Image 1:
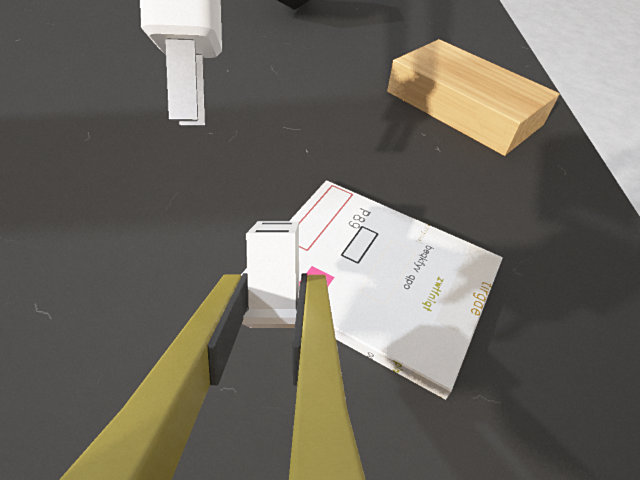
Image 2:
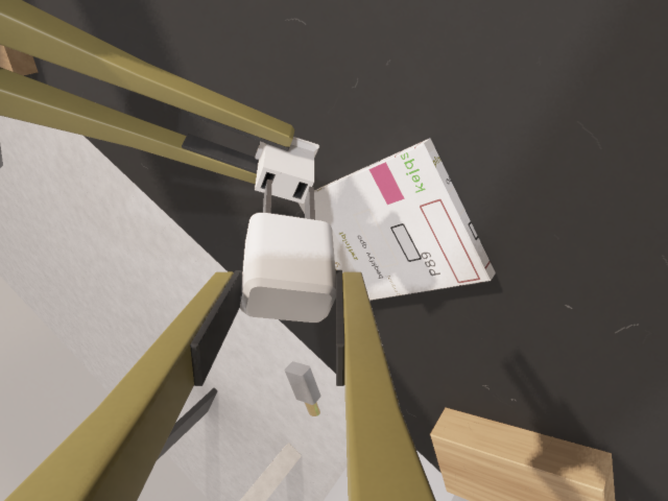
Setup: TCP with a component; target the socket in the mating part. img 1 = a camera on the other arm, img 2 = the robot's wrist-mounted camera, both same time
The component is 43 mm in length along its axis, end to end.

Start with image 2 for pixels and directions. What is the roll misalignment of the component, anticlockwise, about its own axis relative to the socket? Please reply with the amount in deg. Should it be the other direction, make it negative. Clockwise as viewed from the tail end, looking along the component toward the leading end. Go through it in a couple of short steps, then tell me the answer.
Across its leading end, its midline runs from (265, 186) to (311, 193)
Matched to the socket, that would run from (266, 184) to (310, 195)
So it's rolled about 7° anticlockwise
So: 7

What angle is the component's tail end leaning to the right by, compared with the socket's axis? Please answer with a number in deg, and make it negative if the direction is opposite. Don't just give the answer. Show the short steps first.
Leading end at (288, 190)
30 mm back along its center line: (288, 265)
If it were straight, that would be at (284, 265)
The difference has a component of 4.4 px to the right
At about 3.84 px/mm, that's 4.4 / 3.84 = 1.1 mm
Its tail end leans asin(1.1 / 30) = 2° that way, so its leading end points to the left
So: 2

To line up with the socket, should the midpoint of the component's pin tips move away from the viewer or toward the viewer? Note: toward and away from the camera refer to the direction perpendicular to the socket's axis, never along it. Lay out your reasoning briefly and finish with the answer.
Image 2: leading end at (288, 190), socket at (284, 186)
Image 1: leading end at (188, 124), socket at (274, 226)
Let g be the gap along the axis, d the offset away from image 2's camera, and s the offset to the right in image 2
s ≈ 1.6 mm
In image 2 it looks 1.1 mm out along the axis: 0.64 g + 0.77 d - 0.01 s = 1.1
In image 1 it looks 25.7 mm out along the axis: 0.99 g + 0.02 d + 0.16 s = 25.7
Solving: g = 26.1 mm, d = -20.3 mm
So: away

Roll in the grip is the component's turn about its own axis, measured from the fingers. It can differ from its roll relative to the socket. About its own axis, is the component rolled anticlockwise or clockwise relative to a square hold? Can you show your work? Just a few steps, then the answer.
Across its leading end, its midline runs from (265, 186) to (311, 193)
Square in the fingers, that would run from (265, 191) to (311, 189)
So it's rolled about 15° clockwise
So: clockwise
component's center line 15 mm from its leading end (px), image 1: (186, 60)
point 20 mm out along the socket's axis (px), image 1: (273, 150)
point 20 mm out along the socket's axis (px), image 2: (281, 223)
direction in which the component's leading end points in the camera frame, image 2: [-0.06, -0.74, 0.67]
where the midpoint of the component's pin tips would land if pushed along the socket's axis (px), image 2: (291, 140)
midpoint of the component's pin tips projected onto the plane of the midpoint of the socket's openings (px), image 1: (194, 229)
